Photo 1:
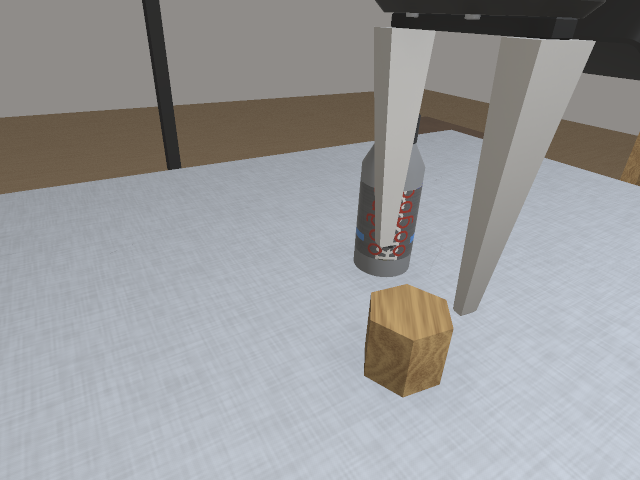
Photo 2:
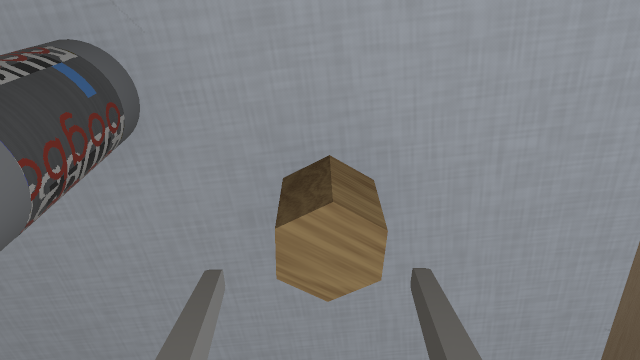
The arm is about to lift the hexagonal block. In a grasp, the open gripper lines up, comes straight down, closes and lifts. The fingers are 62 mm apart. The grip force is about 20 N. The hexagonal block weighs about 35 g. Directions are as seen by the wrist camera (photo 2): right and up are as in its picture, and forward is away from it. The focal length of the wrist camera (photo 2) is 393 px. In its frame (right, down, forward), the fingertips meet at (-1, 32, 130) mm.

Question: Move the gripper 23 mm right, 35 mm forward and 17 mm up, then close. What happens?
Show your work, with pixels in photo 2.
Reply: Open fingertips: (300, 215) and (447, 214)
Their height above the table: 19 mm
Way in: a finger hits the hexagonal block at (297, 238).
Answer: A finger hits the hexagonal block on the way in.
